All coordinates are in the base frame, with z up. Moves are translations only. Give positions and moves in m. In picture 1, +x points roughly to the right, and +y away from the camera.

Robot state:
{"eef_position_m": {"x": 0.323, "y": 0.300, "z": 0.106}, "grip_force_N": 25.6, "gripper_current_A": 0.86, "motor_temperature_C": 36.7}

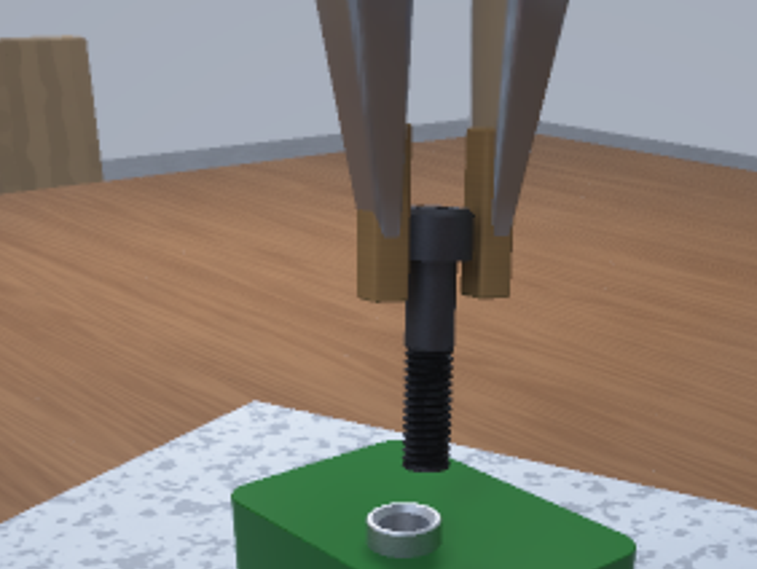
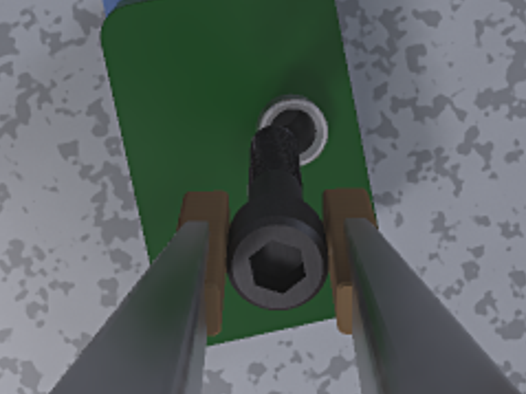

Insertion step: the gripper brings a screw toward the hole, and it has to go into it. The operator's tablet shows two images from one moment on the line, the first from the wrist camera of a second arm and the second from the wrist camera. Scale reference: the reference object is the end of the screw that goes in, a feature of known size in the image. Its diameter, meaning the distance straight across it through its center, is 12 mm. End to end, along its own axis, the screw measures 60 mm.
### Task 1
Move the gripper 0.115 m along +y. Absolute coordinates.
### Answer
{"x": 0.323, "y": 0.415, "z": 0.106}

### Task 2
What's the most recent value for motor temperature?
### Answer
36.7 C
